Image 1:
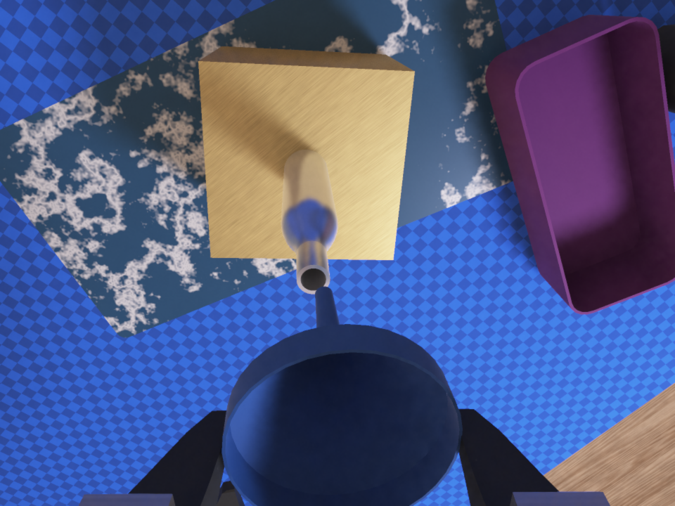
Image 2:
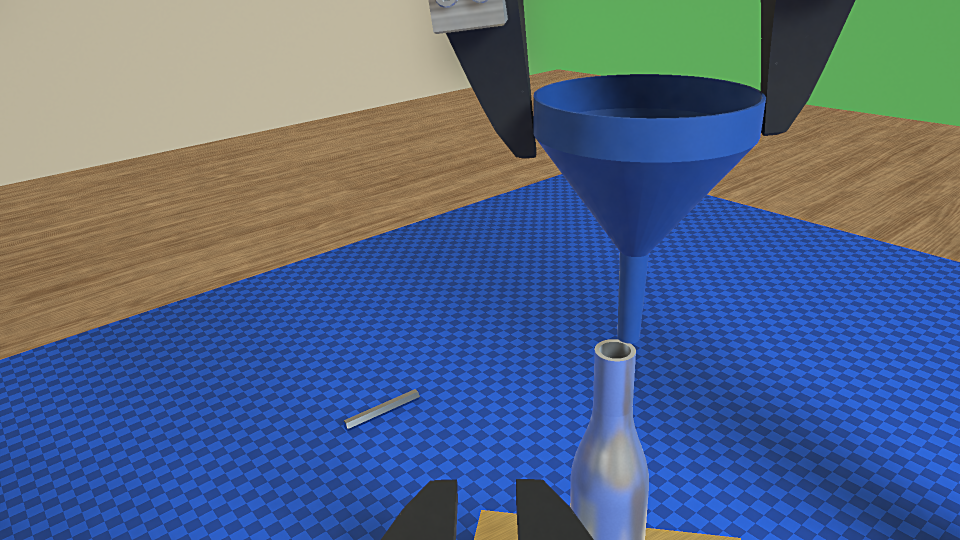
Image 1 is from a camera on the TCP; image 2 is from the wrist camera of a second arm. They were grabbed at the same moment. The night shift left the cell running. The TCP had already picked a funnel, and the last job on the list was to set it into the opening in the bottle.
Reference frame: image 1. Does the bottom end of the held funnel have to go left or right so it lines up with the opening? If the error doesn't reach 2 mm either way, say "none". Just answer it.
left
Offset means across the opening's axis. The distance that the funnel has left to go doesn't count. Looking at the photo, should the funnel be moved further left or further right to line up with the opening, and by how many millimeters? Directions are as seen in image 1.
Further left, 3.5 mm
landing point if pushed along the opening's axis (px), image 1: (323, 285)
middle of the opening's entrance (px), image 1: (313, 279)
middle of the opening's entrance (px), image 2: (615, 350)
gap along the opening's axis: 6.4 mm
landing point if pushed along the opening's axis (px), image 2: (627, 355)
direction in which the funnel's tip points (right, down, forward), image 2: [0.03, 0.90, 0.43]
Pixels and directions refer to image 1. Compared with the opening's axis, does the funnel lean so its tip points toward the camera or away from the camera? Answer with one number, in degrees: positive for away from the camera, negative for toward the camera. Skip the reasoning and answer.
1
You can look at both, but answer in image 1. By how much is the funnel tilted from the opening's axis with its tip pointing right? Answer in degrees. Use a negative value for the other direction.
-1
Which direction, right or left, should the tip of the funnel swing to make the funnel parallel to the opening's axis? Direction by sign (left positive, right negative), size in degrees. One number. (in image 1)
-1
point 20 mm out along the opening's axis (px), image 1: (315, 307)
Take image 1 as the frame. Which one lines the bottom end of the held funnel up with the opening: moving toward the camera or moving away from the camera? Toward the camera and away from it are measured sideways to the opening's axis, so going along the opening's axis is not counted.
toward
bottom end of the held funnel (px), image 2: (628, 337)
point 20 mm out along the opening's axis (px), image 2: (617, 294)
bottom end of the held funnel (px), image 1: (323, 294)
